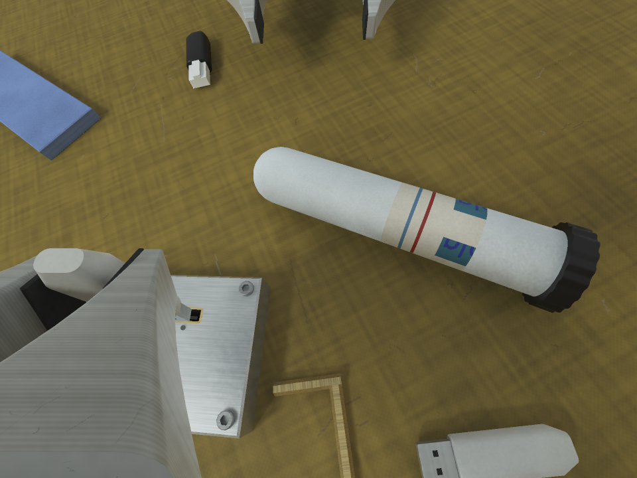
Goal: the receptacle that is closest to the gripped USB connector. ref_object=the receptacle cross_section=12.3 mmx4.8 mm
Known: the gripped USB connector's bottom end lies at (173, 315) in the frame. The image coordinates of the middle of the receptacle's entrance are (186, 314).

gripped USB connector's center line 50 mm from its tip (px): (67, 264)
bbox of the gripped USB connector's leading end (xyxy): [154, 308, 191, 321]
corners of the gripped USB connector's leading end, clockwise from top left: (157, 308), (191, 308), (189, 321), (154, 321)
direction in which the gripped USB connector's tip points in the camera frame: [0.00, 0.43, 0.90]
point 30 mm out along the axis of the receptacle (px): (141, 298)
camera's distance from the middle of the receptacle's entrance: 14.4 cm

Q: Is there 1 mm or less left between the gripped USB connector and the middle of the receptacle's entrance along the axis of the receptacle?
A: no
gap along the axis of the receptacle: 22 mm
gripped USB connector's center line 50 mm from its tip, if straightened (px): (41, 269)
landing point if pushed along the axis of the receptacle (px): (201, 324)

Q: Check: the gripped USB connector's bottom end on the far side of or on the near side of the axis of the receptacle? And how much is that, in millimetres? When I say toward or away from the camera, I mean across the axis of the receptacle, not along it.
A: near side, 8 mm

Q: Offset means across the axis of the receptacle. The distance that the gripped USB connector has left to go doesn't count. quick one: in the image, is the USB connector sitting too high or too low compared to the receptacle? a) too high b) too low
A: b

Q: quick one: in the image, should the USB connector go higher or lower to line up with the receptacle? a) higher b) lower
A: a

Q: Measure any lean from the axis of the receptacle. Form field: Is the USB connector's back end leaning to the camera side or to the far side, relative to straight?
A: The back end leans 5° to the camera side.

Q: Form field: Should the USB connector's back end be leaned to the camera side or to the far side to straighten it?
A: The back end should be leaned 5° to the far side.

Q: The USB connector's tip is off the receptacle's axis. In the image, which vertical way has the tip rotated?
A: Down

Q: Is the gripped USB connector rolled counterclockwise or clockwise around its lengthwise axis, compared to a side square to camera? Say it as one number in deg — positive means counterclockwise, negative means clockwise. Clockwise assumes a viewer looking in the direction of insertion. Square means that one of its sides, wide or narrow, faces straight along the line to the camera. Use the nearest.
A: +23
